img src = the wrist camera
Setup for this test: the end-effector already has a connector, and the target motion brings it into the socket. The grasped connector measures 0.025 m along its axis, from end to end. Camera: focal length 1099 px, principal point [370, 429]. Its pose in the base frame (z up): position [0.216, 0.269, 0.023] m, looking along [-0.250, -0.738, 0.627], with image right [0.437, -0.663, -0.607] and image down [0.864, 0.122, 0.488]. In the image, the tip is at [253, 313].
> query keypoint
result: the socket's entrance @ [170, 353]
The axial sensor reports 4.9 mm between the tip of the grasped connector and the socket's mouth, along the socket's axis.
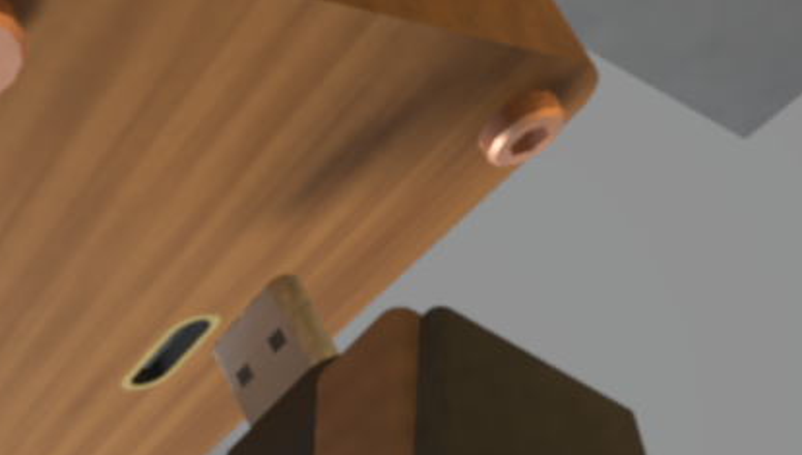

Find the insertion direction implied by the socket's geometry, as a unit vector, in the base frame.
[-1.00, 0.00, 0.00]

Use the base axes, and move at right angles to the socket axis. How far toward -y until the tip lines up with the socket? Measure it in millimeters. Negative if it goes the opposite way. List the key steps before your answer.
Move to the right ≈ -6.1 mm, along [0.00, -0.72, -0.69]
Move away from the viewer ≈ 12.1 mm, along [0.00, -0.69, 0.72]
y: -6.1 × -0.72 + 12.1 × -0.69 = -4.0 mm
So: +4.0

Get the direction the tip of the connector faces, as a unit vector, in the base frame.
[-1.00, -0.03, 0.05]

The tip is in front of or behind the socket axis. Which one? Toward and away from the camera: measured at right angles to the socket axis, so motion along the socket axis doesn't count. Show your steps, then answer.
Tip at [253, 313], socket at [170, 353]
Gap along the axis ≈ 4.9 mm
Pushed straight in, it lands at [221, 247]
Its miss has a component of 74.3 px toward the viewer
Scale that way ≈ 6.15 px/mm
Offset = 74.3 / 6.15 = 12.1 mm
So: in front

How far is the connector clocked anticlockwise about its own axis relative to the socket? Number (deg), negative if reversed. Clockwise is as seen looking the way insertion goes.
0

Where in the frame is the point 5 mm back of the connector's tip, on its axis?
[287, 380]

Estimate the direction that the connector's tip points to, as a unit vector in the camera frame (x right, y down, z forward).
[-0.45, -0.84, 0.30]

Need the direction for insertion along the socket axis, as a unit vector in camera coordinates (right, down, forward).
[-0.44, -0.86, 0.25]

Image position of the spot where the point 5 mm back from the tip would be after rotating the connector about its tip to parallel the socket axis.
[287, 382]

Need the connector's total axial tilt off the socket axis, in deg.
3

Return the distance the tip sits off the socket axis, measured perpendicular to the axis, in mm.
13.6
